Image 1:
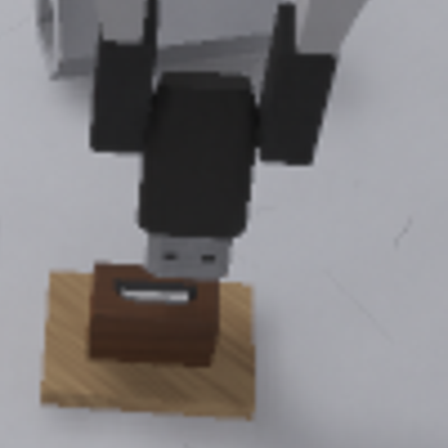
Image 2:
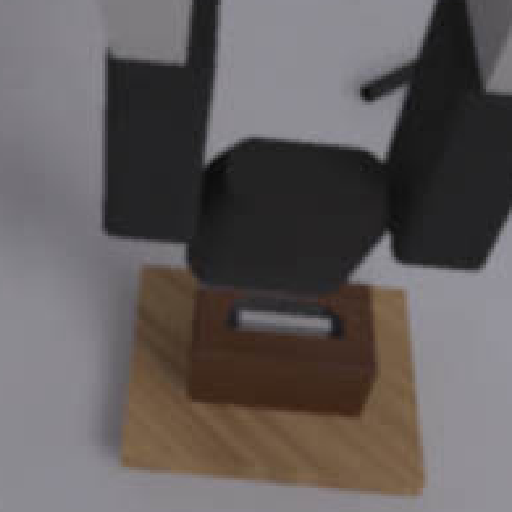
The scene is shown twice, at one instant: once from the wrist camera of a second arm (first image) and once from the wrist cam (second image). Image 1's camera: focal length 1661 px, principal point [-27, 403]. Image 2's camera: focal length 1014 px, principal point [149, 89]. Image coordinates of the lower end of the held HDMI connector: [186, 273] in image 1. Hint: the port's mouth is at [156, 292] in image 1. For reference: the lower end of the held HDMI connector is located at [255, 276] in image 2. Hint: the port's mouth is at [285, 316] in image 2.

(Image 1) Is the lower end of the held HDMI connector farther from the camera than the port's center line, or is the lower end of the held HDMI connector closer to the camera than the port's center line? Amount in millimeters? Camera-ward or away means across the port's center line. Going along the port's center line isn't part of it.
0 mm

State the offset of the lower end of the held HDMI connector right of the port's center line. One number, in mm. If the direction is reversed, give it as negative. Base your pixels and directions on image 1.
+5

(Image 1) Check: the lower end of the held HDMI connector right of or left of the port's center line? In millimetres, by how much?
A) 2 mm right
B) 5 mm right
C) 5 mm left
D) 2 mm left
B

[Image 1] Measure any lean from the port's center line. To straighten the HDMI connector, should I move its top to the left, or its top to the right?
Top to the right

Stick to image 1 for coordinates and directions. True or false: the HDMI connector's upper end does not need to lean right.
false

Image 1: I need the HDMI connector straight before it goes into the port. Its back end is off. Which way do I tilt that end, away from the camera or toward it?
Toward the camera.

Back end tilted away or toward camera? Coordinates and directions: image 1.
away
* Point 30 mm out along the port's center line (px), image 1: [174, 170]
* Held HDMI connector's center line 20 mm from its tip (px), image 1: [197, 166]
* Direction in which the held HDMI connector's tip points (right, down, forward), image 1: [-0.01, 0.82, 0.57]
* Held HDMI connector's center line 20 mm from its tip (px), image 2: [281, 226]
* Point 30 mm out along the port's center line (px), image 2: [326, 160]
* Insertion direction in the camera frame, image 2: [-0.04, 0.69, 0.72]
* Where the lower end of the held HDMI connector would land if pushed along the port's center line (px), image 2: [249, 306]
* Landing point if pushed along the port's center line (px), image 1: [182, 298]

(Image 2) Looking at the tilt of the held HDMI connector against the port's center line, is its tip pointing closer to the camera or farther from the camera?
Farther
